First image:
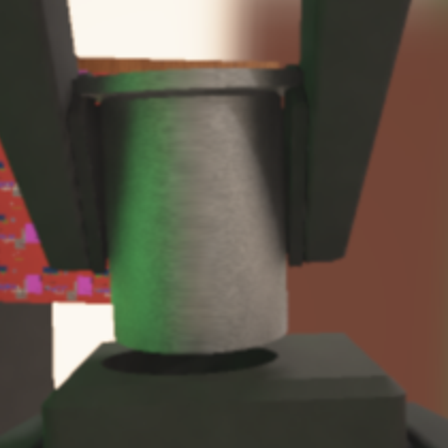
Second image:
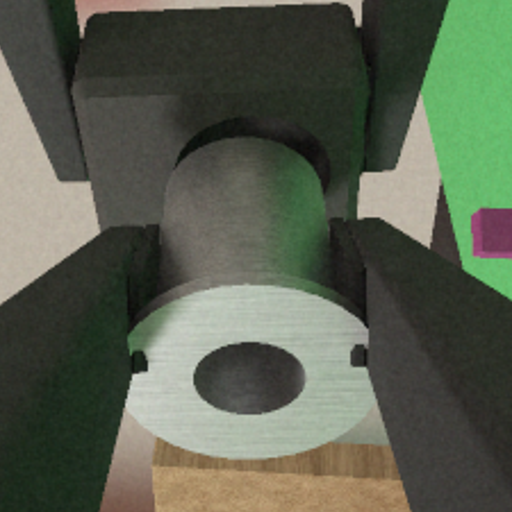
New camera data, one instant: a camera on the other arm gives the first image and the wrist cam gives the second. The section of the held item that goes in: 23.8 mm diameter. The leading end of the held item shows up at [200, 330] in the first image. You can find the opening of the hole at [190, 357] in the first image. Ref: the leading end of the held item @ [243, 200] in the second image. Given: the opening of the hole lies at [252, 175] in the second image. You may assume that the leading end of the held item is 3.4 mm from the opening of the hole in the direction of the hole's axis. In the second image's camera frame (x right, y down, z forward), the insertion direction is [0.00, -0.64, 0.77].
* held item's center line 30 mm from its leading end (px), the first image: [191, 104]
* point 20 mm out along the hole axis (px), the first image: [183, 209]
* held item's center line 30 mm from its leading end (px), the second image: [248, 358]
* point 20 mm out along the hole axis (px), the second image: [257, 278]
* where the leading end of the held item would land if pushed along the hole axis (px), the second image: [243, 184]
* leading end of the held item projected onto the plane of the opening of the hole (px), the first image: [201, 355]
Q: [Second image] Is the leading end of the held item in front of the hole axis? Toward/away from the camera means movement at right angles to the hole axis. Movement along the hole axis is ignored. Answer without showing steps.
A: no
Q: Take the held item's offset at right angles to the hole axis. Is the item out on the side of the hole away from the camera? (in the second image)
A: Yes
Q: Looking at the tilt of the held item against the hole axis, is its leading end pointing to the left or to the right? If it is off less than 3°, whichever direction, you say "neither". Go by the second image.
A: neither
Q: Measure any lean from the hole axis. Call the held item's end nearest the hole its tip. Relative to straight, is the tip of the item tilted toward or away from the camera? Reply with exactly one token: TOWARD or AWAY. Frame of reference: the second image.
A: AWAY
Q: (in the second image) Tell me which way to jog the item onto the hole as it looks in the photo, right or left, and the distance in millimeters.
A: Right, 1.5 millimeters
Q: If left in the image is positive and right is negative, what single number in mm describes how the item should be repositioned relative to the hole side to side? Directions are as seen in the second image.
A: -1.5 mm
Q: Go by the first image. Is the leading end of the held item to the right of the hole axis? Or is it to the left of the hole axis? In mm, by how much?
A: right, 1.6 mm
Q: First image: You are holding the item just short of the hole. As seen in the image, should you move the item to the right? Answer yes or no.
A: No
